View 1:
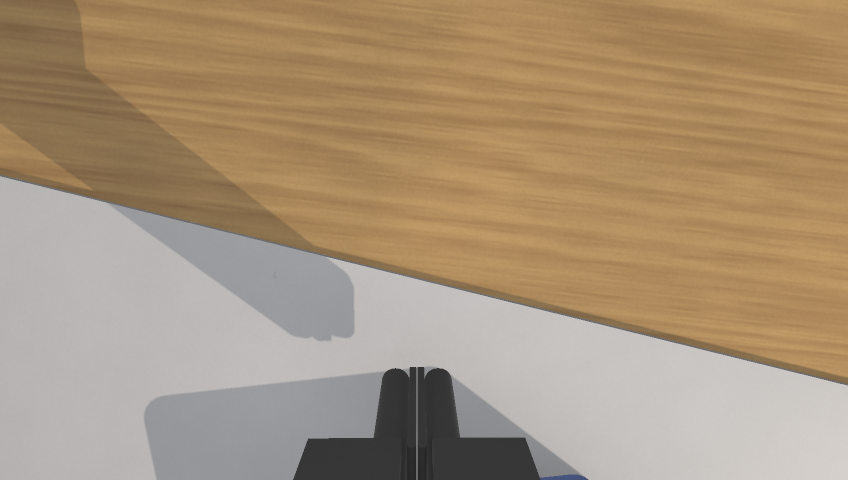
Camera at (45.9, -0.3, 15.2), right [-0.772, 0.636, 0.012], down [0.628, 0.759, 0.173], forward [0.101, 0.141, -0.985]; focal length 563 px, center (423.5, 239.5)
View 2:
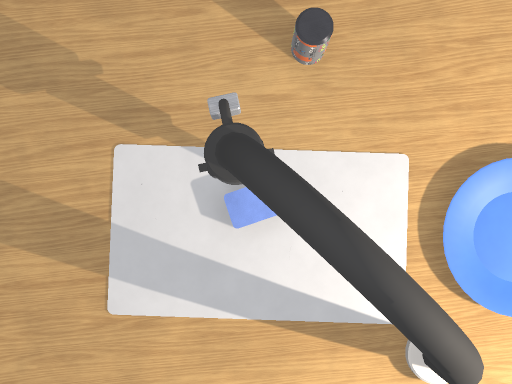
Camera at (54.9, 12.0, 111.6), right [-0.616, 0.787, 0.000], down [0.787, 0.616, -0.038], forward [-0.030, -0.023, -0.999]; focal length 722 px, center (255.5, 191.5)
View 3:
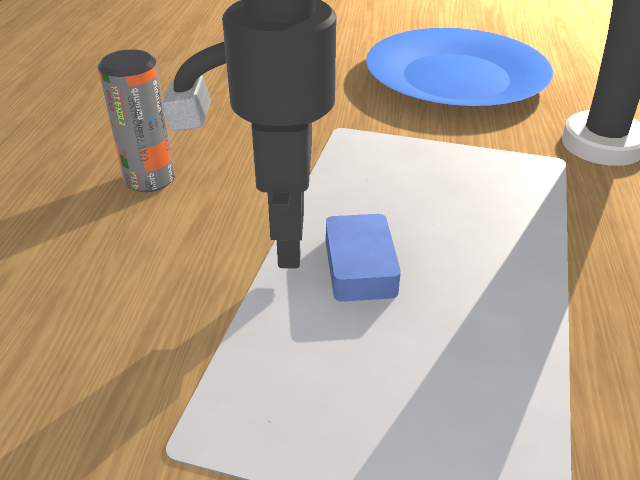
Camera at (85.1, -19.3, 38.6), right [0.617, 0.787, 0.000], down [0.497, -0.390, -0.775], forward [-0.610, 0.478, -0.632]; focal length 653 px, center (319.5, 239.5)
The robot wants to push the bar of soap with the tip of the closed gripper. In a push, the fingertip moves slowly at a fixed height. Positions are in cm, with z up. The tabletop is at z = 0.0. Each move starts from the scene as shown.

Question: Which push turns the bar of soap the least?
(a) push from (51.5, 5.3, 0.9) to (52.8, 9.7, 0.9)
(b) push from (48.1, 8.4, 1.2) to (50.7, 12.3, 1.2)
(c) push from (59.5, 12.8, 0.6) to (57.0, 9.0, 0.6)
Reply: (a)
